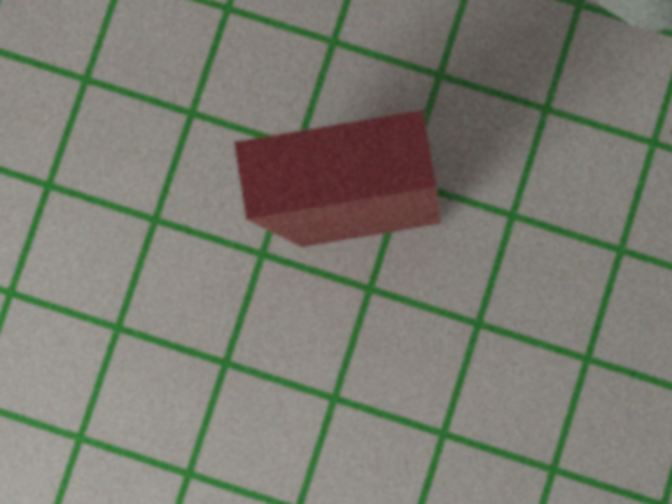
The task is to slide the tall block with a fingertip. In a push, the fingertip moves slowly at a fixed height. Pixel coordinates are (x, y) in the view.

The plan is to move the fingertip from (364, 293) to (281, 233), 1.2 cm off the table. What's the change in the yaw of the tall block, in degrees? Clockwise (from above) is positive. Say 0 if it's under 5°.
26
